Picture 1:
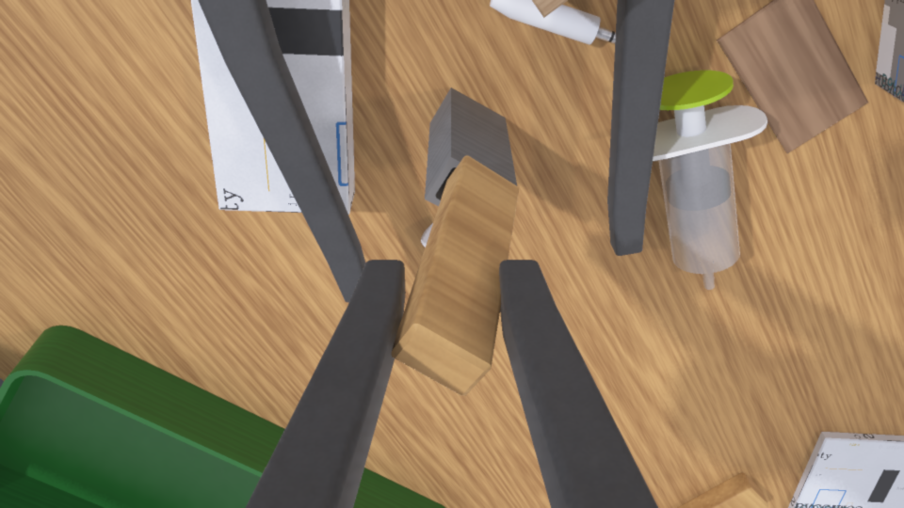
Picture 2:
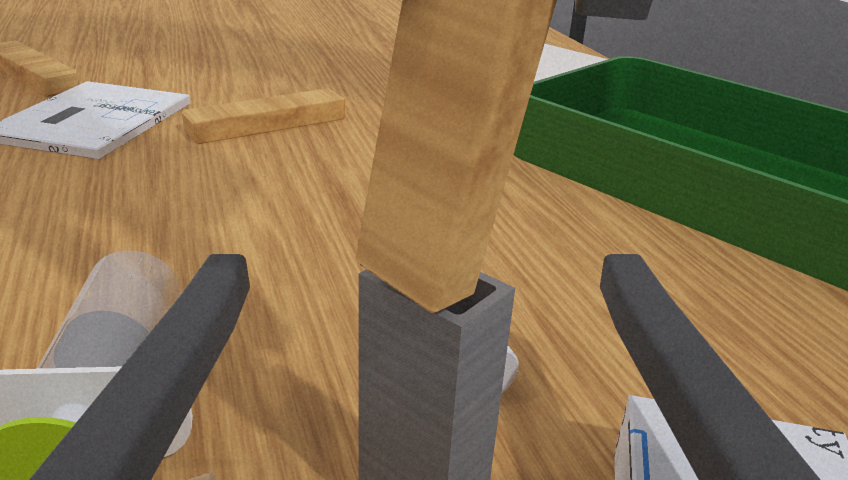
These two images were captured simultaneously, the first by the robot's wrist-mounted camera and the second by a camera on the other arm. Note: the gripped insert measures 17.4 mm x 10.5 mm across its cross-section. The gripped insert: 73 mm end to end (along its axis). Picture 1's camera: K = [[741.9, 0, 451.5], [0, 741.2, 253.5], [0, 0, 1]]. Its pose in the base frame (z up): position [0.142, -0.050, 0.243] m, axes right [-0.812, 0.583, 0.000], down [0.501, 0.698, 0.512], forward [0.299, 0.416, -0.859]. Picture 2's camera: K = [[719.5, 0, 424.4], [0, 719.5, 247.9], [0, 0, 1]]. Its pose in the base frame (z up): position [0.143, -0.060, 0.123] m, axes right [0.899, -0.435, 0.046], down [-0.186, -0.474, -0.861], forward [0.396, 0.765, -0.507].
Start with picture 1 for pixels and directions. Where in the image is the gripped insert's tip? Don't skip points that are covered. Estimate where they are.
(483, 183)
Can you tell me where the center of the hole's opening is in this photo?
(471, 196)
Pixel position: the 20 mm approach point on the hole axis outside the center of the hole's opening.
(473, 231)
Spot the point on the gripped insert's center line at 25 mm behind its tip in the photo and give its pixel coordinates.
(471, 232)
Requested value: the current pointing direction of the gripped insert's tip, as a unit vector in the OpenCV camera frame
[0.15, -0.55, 0.82]
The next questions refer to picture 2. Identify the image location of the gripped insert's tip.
(412, 281)
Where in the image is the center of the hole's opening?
(436, 280)
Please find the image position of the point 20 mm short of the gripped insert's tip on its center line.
(439, 165)
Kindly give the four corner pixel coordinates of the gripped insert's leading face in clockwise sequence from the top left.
(360, 266), (396, 252), (465, 297), (431, 313)
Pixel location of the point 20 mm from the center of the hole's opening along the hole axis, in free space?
(443, 169)
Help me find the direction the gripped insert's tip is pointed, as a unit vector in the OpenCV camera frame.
[-0.20, 0.86, 0.47]
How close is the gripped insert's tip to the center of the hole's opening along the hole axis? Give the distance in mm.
2.5 mm
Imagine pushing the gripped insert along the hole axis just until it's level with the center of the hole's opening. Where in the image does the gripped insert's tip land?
(412, 294)
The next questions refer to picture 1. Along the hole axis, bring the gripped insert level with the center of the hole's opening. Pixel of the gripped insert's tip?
(483, 179)
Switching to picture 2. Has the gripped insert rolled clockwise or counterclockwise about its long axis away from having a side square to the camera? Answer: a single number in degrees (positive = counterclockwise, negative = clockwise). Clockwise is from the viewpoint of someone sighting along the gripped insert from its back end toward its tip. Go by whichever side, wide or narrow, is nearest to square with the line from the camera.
-35
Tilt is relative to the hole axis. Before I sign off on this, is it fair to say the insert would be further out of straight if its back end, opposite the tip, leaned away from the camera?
Yes
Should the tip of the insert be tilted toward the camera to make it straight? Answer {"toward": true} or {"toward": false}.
{"toward": false}
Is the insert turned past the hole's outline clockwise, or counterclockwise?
clockwise
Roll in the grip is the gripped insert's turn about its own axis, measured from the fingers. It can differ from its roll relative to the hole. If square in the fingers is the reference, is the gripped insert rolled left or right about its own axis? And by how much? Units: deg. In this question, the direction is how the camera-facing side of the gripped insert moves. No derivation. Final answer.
31° left
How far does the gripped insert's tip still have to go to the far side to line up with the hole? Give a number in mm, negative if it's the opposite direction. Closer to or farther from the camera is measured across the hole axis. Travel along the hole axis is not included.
4.5
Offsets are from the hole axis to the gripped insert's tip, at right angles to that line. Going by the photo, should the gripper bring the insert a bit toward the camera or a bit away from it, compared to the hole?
A bit away from the camera, 4.5 mm.
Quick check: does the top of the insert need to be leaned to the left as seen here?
Yes.
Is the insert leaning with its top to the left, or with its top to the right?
Top to the right
